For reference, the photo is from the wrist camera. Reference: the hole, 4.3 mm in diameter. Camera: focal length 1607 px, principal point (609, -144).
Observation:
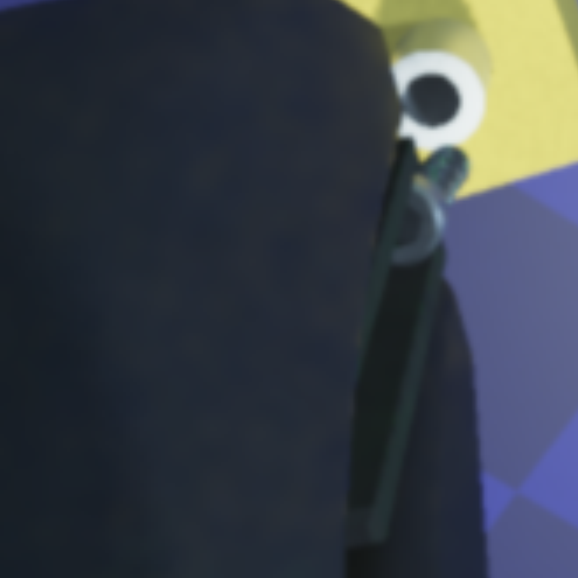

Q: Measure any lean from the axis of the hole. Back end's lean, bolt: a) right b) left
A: b

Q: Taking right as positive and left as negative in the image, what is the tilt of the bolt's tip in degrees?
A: 7°

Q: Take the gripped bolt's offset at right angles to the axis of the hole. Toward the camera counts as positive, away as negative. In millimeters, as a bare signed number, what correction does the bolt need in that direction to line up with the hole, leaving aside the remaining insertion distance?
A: -1

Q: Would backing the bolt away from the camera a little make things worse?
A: No

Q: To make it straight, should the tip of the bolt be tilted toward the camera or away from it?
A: The tip should be tilted 12° toward the camera.

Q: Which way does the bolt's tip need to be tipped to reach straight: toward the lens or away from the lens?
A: Toward the lens, by 12°.

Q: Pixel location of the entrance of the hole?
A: (431, 100)

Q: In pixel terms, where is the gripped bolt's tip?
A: (449, 166)

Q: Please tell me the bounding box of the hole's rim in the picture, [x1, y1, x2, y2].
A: [401, 71, 462, 129]

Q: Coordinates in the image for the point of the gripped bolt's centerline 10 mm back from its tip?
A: (420, 199)

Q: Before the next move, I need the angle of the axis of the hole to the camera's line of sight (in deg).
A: 23°

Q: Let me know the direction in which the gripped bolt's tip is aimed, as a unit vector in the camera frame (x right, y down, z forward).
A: [0.07, 0.00, 1.00]

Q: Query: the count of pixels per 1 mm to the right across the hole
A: 14.2

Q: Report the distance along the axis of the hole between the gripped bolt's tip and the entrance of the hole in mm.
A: 11 mm

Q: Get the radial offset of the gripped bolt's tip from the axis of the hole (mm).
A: 2 mm
